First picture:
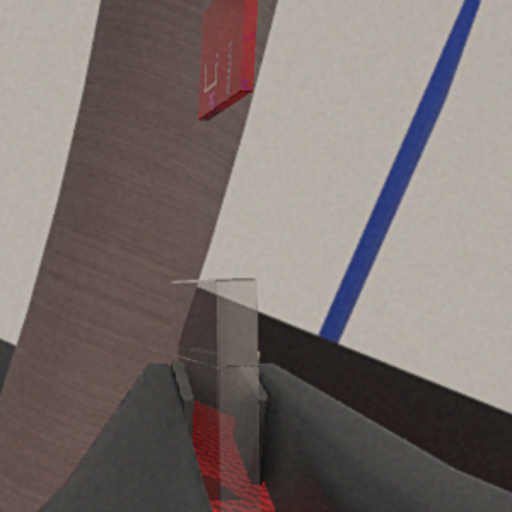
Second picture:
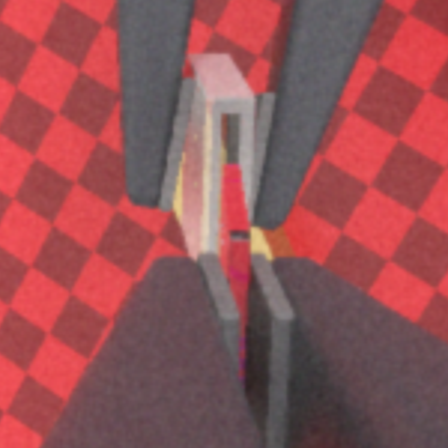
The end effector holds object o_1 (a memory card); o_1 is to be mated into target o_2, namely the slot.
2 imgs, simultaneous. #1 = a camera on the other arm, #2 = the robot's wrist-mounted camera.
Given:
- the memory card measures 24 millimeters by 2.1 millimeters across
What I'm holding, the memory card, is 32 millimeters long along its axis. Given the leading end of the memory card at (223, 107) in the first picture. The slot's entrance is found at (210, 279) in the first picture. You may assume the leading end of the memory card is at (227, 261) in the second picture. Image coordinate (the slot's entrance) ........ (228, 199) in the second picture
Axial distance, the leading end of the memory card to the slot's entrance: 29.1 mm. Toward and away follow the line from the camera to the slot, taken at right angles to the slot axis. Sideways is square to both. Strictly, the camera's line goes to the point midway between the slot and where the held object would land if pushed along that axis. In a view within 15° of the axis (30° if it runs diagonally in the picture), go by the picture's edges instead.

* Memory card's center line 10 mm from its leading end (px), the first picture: (226, 46)
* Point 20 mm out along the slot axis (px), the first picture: (207, 161)
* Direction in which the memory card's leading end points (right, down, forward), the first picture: [-0.04, 0.99, 0.10]
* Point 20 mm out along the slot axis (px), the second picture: (243, 240)
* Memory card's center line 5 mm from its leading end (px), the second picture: (228, 274)
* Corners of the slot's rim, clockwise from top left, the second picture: (221, 113), (240, 113), (234, 284), (215, 284)
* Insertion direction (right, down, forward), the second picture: [0.02, -0.28, 0.96]
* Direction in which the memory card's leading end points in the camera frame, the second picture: [0.09, -0.28, 0.96]
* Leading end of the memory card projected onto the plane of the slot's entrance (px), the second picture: (206, 200)
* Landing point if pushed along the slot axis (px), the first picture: (226, 278)
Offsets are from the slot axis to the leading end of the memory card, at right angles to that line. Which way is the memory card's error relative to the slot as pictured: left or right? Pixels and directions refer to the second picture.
Left
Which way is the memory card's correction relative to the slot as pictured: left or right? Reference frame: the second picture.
Right
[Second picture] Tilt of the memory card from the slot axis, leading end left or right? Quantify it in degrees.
3.9 degrees right
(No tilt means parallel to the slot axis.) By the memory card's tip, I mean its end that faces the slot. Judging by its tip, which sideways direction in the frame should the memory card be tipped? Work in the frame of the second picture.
Left
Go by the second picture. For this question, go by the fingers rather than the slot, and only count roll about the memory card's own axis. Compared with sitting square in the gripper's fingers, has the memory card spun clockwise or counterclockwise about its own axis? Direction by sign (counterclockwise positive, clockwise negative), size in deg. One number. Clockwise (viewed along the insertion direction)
0.0
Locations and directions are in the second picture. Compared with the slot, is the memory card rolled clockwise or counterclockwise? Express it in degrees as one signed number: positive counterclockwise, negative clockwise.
0.0
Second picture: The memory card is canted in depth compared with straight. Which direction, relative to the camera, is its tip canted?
Away from the camera
